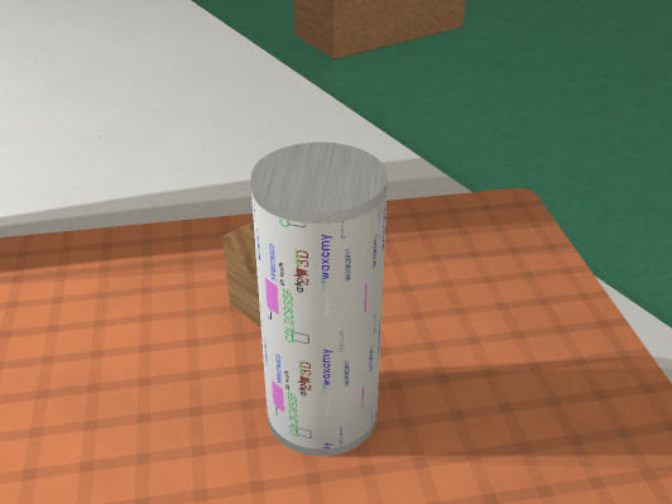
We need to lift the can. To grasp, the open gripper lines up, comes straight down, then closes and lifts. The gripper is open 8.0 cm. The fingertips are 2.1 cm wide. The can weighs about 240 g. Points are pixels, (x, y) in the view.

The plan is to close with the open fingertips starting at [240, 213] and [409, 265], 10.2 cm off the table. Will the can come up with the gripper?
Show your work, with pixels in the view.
Way in: clear.
The fingers overlap it by 3.2 cm from their tips.
Width at the pads: 5.2 cm
Once gripped, the pads press on it head-on.
Weight: about 240 g
Center of mass: [320, 307], 0.3 cm horizontally from the middle of where it's gripped
The pads can hold that.
Answer: Yes.
